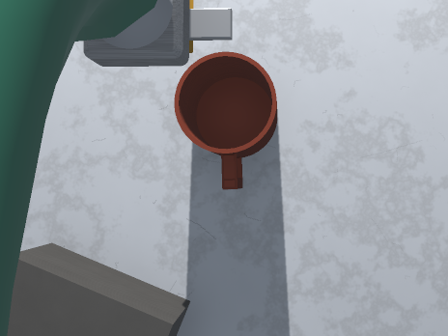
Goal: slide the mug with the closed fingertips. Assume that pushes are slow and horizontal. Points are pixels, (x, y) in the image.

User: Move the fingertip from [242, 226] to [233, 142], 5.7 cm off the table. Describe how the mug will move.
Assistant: It slides along with almost no turn.

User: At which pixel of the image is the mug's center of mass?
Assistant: [231, 117]

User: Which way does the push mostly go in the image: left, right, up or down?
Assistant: up
